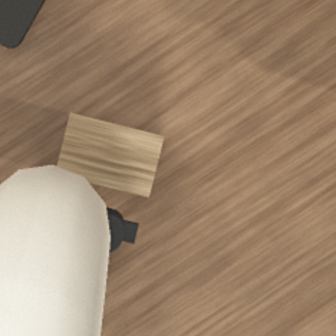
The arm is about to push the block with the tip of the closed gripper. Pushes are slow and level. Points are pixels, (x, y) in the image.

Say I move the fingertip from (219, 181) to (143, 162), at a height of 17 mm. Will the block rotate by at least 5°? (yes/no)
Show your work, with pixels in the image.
In the image, it goes mostly left.
The center of mass is at (109, 154).
The push's line passes through the center of mass.
Pushing left, through the center of mass, slides it with almost no turn.
Answer: no
